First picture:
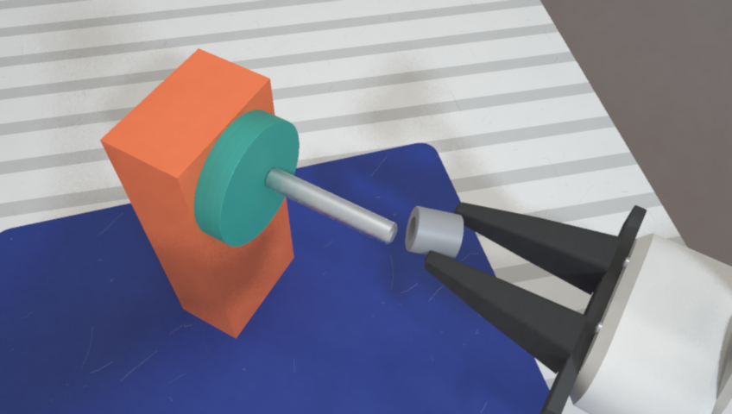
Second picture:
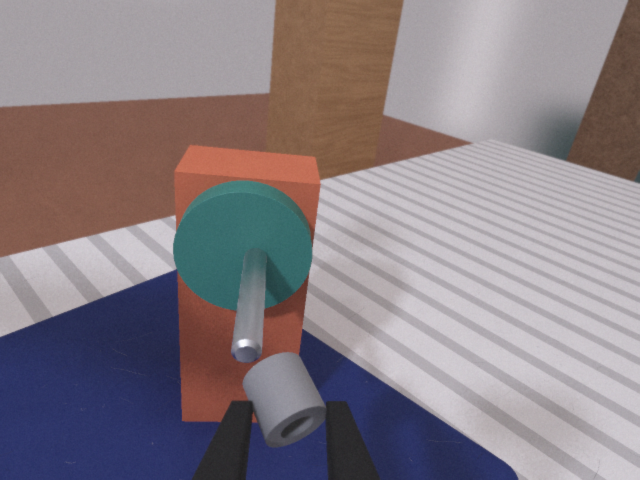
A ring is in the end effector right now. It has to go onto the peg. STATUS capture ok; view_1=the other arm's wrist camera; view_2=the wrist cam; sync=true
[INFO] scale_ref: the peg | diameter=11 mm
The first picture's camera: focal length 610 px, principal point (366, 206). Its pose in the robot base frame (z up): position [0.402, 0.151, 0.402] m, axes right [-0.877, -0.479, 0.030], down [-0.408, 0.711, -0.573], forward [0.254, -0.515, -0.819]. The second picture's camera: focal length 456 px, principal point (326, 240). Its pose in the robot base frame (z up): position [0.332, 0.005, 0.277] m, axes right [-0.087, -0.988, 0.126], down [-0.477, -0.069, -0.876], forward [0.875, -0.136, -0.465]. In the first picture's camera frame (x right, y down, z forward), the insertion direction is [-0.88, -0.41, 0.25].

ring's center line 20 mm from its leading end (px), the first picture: (451, 236)
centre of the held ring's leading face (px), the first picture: (412, 228)
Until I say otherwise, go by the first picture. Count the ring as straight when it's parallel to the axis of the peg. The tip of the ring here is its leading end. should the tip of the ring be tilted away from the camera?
yes
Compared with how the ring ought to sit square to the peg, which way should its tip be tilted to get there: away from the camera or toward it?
Away from the camera
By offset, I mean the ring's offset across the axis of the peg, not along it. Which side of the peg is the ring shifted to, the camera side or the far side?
The far side, 8 mm.
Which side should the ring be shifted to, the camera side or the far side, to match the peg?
The camera side, 8 mm.
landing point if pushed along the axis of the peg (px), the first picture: (402, 224)
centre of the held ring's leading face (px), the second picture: (272, 372)
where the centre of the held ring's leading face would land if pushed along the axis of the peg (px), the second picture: (272, 361)
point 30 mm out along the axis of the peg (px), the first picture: (452, 263)
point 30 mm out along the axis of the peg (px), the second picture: (239, 424)
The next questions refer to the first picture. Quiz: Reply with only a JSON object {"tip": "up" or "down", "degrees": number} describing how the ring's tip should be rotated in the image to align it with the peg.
{"tip": "up", "degrees": 14}
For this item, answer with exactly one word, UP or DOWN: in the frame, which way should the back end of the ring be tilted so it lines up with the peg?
DOWN
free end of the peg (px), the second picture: (246, 354)
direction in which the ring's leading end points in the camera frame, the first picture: [-0.97, -0.20, -0.16]
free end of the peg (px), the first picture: (393, 235)
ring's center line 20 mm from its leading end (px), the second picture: (295, 422)
